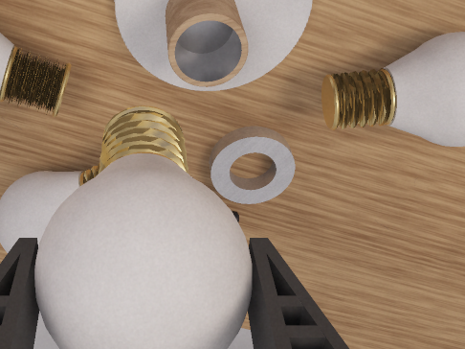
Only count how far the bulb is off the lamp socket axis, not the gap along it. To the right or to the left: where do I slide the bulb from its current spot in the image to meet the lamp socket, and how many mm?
To the right, 25.3 mm

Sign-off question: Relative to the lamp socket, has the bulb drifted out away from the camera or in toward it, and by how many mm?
In toward the camera, 3.3 mm

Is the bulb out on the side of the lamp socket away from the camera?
No

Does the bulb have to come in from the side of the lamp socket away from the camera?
No
